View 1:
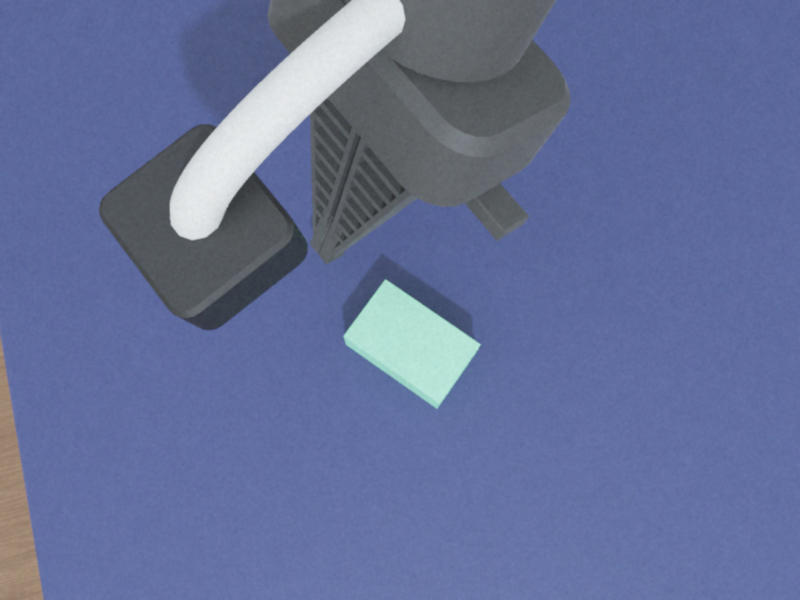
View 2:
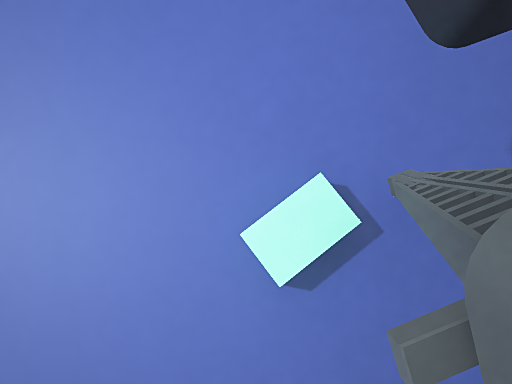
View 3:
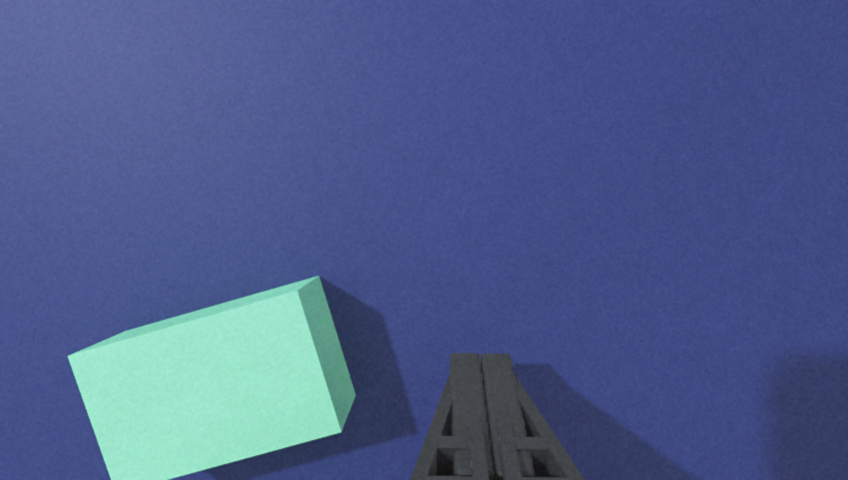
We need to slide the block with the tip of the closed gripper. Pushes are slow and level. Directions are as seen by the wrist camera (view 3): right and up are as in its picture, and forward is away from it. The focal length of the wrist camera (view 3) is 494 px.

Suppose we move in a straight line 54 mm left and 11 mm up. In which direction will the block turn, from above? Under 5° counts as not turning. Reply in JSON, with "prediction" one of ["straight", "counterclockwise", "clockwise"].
{"prediction": "counterclockwise"}

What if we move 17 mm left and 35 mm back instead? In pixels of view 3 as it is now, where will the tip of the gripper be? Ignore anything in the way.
(382, 439)

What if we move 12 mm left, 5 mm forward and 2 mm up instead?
(420, 354)

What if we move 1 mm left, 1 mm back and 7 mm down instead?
(476, 405)
